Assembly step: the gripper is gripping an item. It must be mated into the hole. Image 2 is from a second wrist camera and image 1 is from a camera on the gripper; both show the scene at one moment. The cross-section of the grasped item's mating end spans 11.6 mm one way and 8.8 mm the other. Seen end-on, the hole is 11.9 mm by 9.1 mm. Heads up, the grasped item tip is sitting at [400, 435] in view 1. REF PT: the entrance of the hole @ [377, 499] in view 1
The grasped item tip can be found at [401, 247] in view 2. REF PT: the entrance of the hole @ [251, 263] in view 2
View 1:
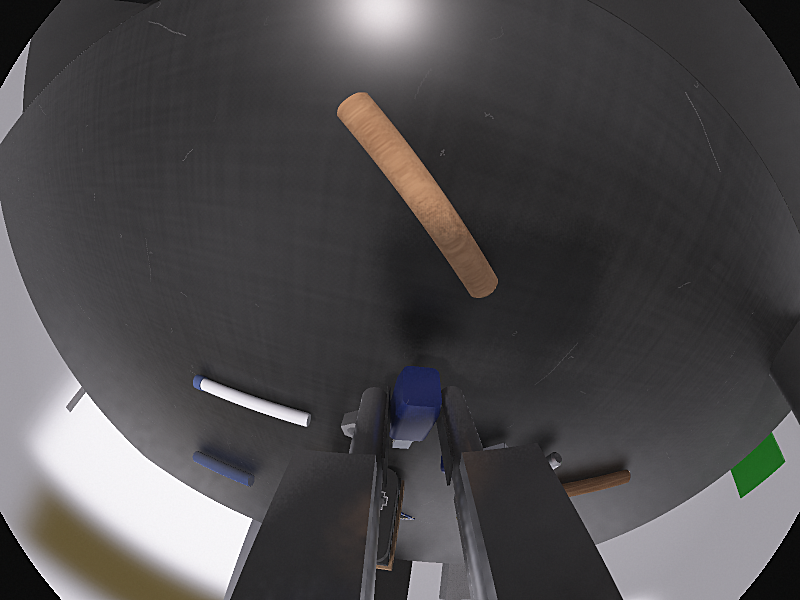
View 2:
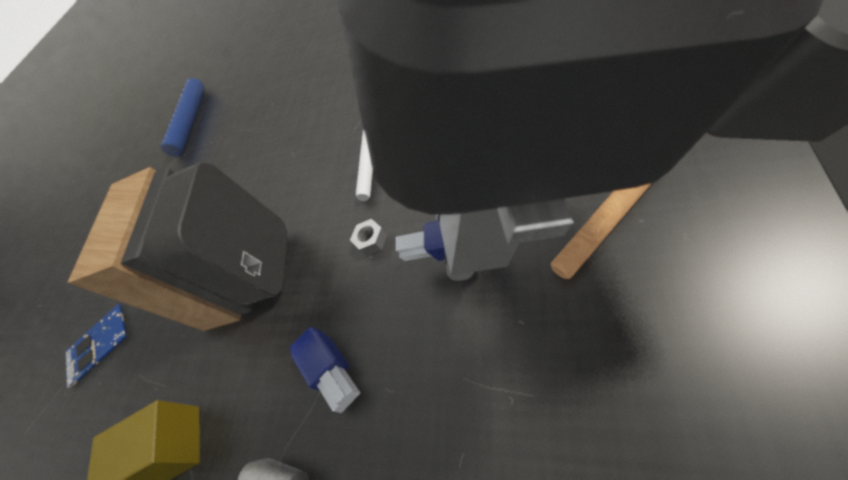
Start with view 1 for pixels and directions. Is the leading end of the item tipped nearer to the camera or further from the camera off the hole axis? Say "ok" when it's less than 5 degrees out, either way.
further

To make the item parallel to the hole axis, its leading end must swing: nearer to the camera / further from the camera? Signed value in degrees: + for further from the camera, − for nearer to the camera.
-7

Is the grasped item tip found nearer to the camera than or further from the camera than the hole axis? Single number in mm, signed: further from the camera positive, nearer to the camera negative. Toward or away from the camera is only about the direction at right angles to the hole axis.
3

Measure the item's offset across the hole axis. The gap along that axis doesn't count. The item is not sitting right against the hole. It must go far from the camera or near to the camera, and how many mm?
Near to the camera, by 3 mm.

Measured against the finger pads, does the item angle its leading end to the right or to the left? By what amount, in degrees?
left, 10 degrees

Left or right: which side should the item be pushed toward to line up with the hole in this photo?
left

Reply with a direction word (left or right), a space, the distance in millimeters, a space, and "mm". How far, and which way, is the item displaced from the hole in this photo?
right 15 mm
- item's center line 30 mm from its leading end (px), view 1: [415, 400]
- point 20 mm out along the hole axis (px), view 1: [375, 491]
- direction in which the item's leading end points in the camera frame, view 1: [-0.17, 0.77, 0.62]
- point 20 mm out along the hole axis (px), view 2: [283, 252]
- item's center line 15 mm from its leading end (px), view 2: [431, 242]
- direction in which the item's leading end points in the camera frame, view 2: [-0.90, 0.17, 0.40]
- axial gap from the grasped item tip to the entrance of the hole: 81 mm
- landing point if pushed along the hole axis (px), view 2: [257, 292]
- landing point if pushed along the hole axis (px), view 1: [400, 493]

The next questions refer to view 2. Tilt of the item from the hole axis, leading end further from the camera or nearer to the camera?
further

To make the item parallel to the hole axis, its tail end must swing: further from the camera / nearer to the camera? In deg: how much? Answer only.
further, 10 degrees

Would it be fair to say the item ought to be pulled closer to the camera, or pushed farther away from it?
pushed

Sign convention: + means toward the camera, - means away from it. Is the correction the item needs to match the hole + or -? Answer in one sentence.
The correction is -.
